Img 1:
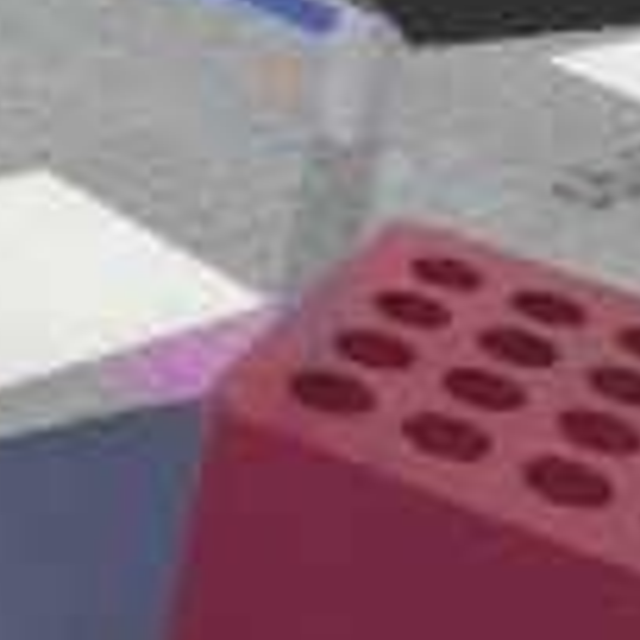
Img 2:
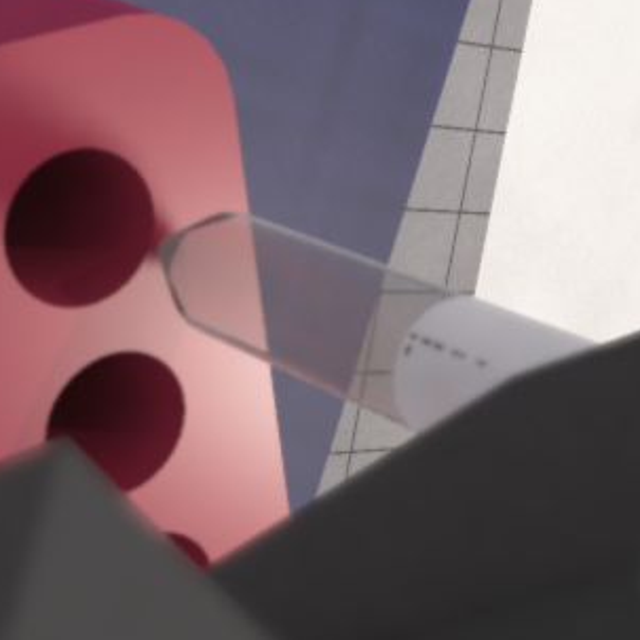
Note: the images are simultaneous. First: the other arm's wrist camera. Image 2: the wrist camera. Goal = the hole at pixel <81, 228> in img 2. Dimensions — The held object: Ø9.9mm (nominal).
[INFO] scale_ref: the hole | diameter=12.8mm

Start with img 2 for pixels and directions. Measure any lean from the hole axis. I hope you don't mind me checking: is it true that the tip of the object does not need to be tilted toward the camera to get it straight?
No
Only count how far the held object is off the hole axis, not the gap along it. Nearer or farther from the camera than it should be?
farther
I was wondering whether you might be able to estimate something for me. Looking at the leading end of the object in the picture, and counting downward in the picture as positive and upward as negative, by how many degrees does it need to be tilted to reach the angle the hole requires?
-2°
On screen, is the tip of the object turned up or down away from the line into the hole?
down
